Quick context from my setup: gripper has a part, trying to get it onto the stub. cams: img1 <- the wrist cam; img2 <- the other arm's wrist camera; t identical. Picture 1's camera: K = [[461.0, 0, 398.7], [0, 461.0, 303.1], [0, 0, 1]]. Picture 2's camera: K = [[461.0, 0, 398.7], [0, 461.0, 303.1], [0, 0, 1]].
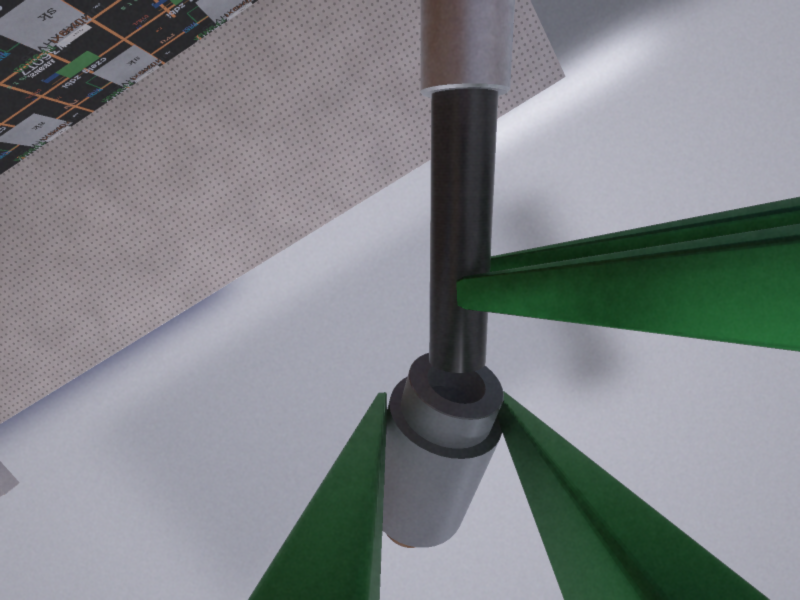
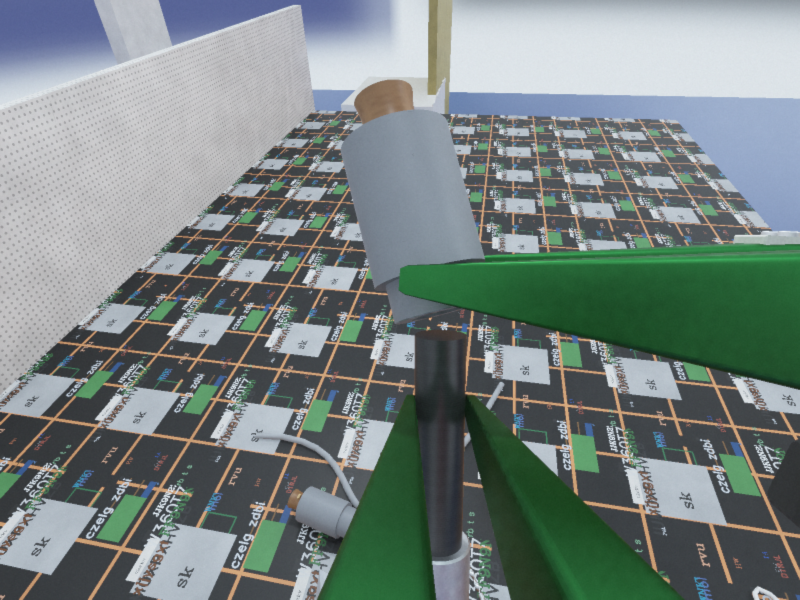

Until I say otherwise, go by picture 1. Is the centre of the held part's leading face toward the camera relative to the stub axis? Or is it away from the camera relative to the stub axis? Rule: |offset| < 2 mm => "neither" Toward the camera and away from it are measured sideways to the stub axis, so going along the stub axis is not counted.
neither
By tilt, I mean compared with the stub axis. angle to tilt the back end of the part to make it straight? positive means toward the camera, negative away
+15°
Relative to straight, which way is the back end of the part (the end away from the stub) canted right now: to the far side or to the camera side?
Far side
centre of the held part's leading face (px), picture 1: (456, 381)
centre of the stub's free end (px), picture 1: (457, 360)
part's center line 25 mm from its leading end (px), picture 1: (435, 442)
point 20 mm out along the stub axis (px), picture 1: (455, 427)
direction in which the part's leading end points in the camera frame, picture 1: [0.19, -0.82, -0.54]
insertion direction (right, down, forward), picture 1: [-0.01, -0.96, -0.29]
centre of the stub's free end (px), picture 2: (440, 334)
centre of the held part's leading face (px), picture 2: (439, 313)
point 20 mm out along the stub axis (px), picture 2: (441, 265)
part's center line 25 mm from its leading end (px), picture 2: (417, 230)
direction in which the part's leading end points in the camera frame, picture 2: [0.24, 0.97, -0.10]
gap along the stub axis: 6.3 mm
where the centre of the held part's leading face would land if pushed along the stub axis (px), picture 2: (439, 334)
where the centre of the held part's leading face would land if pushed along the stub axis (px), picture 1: (457, 360)
